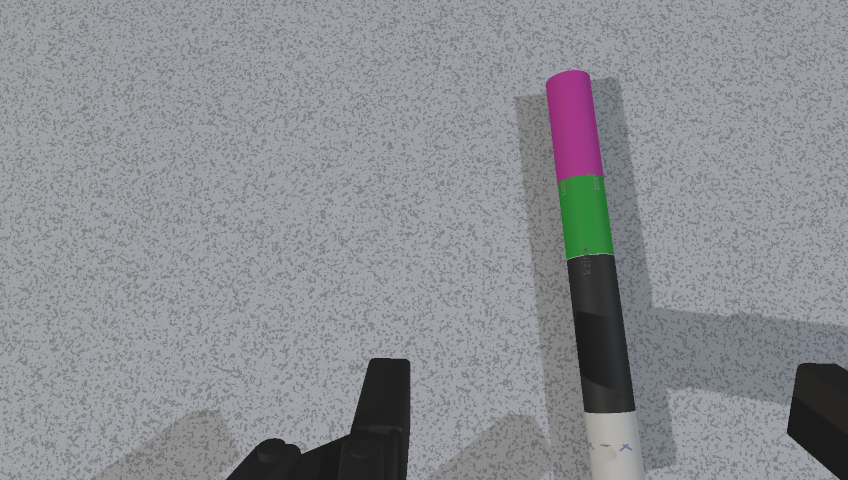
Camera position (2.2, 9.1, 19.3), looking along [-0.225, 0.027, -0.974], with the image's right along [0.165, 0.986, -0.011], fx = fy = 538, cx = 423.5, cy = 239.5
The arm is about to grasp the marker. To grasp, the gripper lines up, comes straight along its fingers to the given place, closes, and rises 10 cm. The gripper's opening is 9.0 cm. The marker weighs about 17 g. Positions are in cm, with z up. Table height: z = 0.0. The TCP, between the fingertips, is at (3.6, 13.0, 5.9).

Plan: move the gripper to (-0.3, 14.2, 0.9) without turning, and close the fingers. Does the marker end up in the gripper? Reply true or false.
true

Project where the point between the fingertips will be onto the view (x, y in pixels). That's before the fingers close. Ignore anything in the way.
(563, 267)

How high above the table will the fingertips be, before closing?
0.9 cm

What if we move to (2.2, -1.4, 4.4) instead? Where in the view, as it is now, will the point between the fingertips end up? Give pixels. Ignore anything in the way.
(34, 433)

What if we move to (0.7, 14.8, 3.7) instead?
(612, 281)

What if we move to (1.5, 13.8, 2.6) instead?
(574, 316)

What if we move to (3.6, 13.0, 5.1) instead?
(588, 395)
